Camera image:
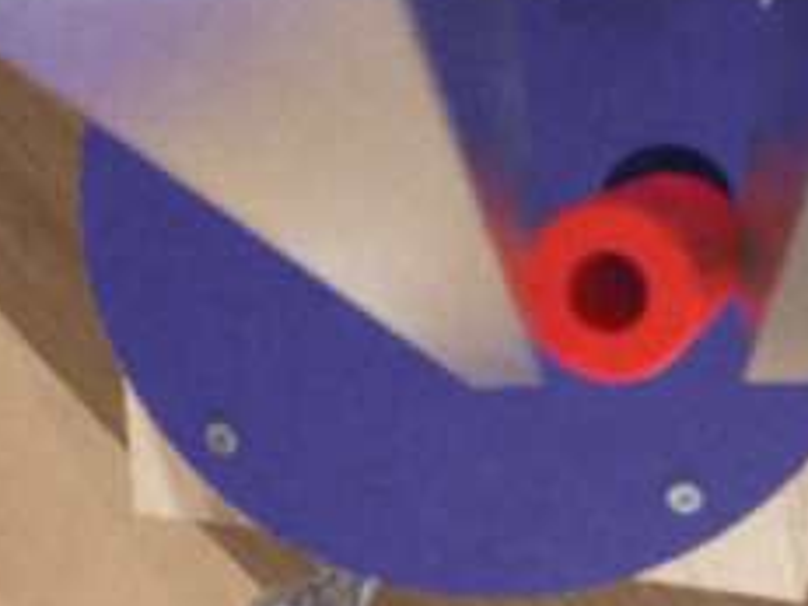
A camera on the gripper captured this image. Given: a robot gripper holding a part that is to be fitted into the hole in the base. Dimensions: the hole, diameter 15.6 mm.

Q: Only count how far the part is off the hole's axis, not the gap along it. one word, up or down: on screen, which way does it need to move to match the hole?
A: up
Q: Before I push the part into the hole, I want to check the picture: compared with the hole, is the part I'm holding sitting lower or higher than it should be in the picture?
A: lower
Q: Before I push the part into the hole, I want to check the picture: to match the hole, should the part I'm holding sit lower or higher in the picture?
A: higher
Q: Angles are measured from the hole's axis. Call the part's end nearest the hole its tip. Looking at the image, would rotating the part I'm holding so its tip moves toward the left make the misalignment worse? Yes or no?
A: No
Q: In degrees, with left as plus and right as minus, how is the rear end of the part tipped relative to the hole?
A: +15.1°
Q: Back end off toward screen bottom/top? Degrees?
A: Toward screen top, 2.6°
